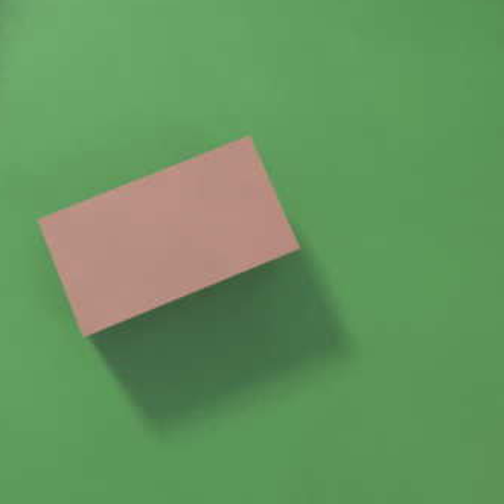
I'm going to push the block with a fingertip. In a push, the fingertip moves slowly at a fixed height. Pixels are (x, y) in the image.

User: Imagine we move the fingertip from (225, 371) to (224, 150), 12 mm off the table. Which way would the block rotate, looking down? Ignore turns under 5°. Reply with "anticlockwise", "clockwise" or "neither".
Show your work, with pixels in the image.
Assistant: In the image, it goes mostly up.
The center of mass is at (164, 237).
The push's line passes right of the center of mass.
Pushing up, right of the center of mass, turns it counterclockwise.
Answer: anticlockwise
